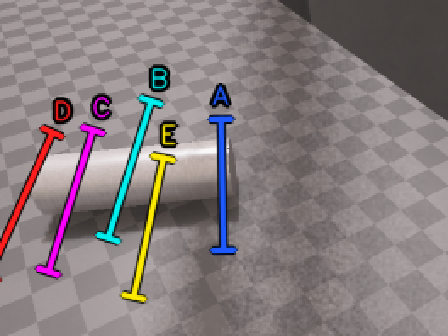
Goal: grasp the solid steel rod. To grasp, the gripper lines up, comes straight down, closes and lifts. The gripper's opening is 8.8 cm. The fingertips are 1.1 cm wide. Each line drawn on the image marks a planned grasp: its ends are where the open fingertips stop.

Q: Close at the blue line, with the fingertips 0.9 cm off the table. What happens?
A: It's held firmly, and lifts cleanly.
